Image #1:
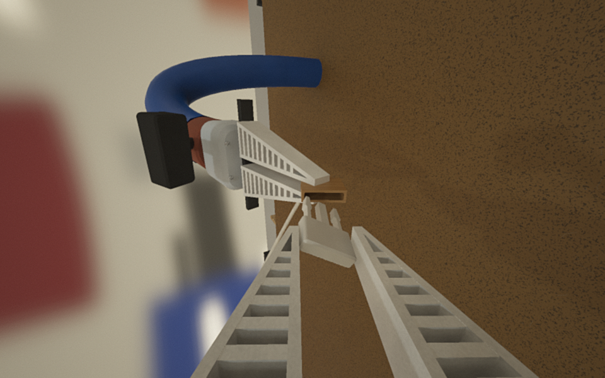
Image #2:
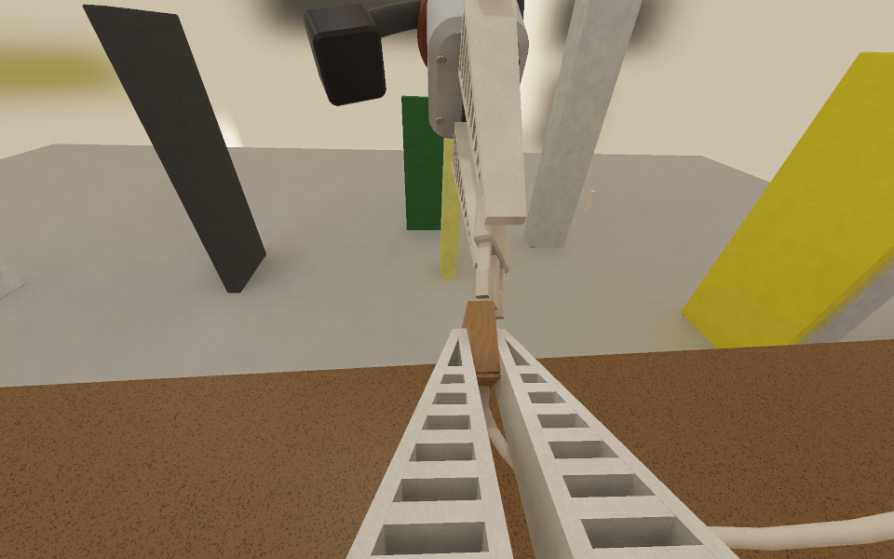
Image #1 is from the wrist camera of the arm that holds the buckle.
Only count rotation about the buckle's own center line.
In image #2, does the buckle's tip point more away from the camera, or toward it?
Toward
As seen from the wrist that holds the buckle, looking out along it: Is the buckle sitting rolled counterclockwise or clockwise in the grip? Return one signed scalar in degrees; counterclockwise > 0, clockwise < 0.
-26
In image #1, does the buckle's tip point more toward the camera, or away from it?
Away
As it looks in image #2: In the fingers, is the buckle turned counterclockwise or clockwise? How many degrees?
26° counterclockwise
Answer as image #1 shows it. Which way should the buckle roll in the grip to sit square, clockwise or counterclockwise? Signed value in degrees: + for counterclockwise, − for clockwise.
26
